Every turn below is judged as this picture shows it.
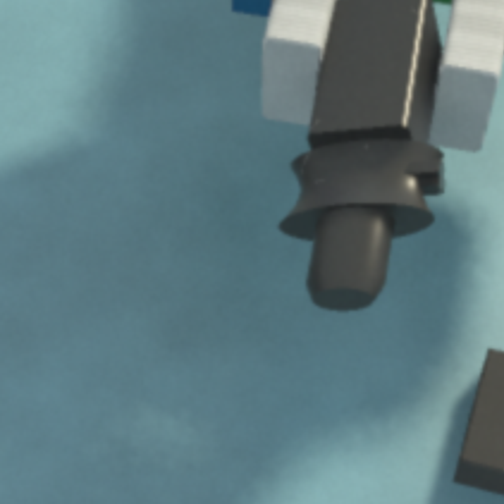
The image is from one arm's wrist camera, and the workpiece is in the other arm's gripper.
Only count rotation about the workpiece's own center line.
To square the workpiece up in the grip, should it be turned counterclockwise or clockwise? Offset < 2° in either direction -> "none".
Clockwise
